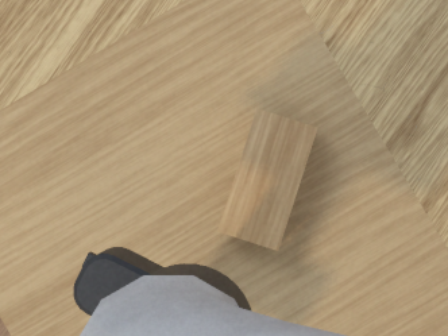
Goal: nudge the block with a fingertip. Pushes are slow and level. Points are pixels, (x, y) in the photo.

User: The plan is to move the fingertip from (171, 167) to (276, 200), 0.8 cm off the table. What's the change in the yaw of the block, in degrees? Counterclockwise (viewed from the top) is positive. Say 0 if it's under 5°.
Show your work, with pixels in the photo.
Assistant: In the photo, it goes mostly right.
The center of mass is at (268, 178).
The push's line passes below the center of mass.
Pushing right, below the center of mass, turns it counterclockwise.
Answer: 39
